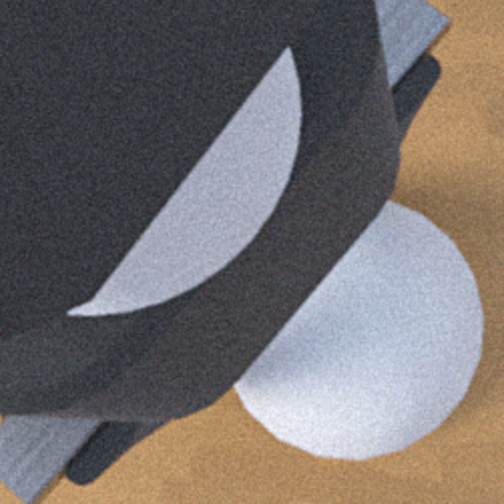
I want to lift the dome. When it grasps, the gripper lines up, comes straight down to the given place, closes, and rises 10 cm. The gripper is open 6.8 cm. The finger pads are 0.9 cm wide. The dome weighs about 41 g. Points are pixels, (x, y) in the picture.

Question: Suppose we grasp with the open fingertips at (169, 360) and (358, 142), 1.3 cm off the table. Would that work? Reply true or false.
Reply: false
